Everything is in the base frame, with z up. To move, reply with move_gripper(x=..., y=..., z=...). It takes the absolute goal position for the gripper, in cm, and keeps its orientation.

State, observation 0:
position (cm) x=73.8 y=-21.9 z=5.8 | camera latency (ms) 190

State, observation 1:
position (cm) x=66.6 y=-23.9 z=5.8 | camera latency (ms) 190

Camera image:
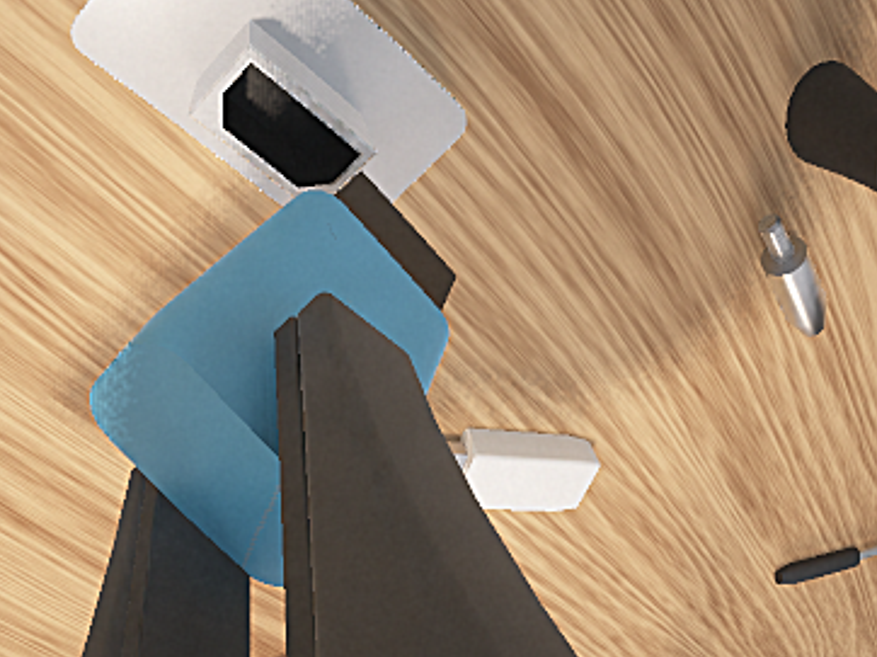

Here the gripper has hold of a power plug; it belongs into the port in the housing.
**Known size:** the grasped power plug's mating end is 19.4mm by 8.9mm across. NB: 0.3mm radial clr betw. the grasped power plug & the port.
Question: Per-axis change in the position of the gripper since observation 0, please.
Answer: x=-7.2 y=-2.0 z=0.0
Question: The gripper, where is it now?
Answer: x=66.6 y=-23.9 z=5.8
